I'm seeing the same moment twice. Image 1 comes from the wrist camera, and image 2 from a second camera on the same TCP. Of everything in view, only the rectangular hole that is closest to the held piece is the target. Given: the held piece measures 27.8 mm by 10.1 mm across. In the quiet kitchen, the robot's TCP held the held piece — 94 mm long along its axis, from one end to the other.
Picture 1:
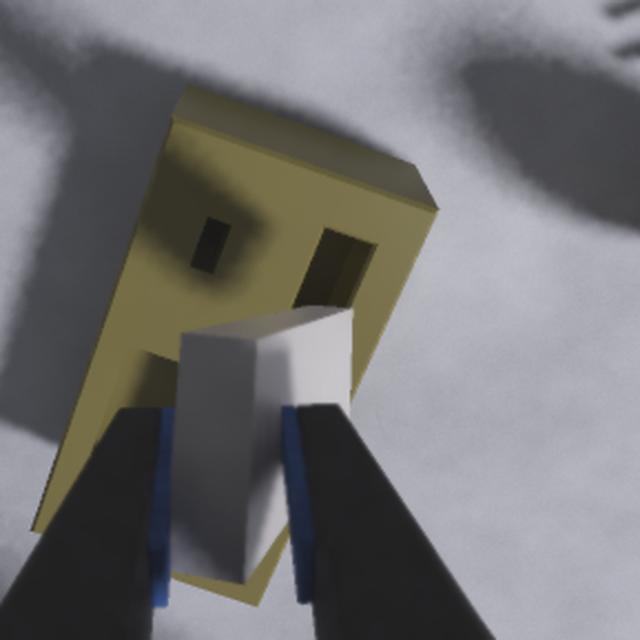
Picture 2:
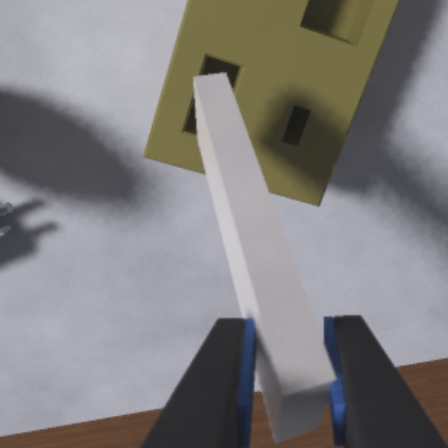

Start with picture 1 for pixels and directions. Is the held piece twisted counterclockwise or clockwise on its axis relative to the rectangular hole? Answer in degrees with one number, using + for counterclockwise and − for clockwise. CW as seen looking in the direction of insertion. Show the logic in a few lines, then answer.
Across its tip, its midline runs from [327, 428] to [331, 306]
Matched to the rectangular hole, that would run from [307, 422] to [351, 312]
So it's rolled about 20° counterclockwise
Final answer: +20
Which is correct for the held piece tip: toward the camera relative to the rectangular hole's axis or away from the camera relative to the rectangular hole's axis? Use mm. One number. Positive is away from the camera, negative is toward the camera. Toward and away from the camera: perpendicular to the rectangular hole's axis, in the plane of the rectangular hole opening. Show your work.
Picture 1: tip at [329, 366], rectangular hole at [328, 287]
Picture 2: tip at [211, 108], rectangular hole at [212, 100]
Let g be the gap along the axis, d the offset away from picture 1's camera, and s the offset to the right in picture 1
s ≈ -2.1 mm
In picture 1 it looks 18.4 mm out along the axis: 0.47 g + 0.88 d + 0.01 s = 18.4
In picture 2 it looks 2.7 mm out along the axis: 0.25 g - 0.89 d + 0.39 s = 2.7
Solving: g = 30.5 mm, d = 4.6 mm
Final answer: +4.6
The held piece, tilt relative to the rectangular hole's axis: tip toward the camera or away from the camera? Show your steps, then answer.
Tip at [329, 366]
50 mm back along its center line: [286, 398]
If it were straight, that would be at [348, 531]
The difference has a component of 111.8 px toward the camera
At about 4.85 px/mm, that's 111.8 / 4.85 = 23.1 mm
Its back end leans asin(23.1 / 50) = 28° that way, so its tip points away from the camera
Final answer: Away
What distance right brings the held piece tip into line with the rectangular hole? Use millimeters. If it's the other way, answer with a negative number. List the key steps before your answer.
Tip at [329, 366], rectangular hole at [328, 287]
Gap along the axis ≈ 30.6 mm
Pushed straight in, it lands at [322, 303]
Its miss has a component of 7.7 px left
Scale that way ≈ 3.62 px/mm
Offset = 7.7 / 3.62 = 2.1 mm
Final answer: +2.1
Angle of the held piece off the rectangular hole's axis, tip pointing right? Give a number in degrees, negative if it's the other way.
+9
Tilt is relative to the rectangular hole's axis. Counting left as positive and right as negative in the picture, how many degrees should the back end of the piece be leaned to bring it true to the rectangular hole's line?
-9°
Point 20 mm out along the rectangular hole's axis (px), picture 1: [333, 325]
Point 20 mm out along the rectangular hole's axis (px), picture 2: [209, 114]
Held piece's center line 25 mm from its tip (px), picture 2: [227, 163]
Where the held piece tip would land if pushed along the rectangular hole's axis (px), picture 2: [216, 87]
